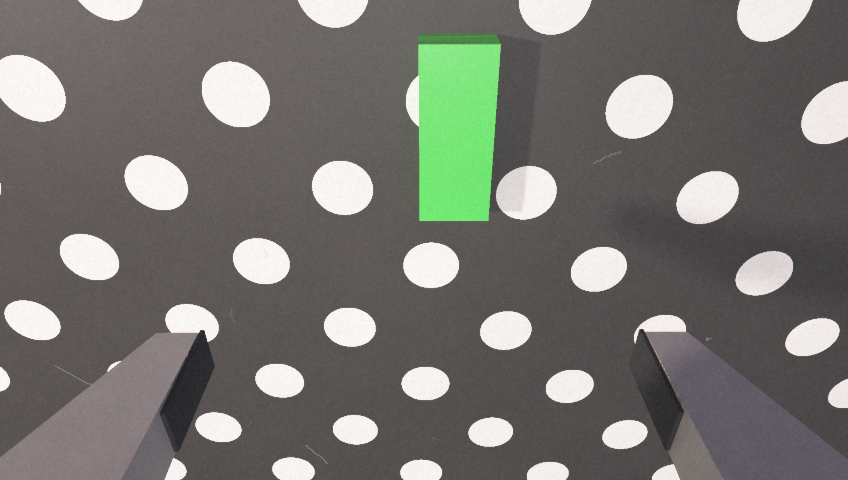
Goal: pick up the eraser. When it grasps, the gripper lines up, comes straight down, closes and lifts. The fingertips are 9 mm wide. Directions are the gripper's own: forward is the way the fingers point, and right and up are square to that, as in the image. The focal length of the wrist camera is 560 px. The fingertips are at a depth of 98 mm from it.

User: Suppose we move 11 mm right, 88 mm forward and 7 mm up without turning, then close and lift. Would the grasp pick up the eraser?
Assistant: Yes.
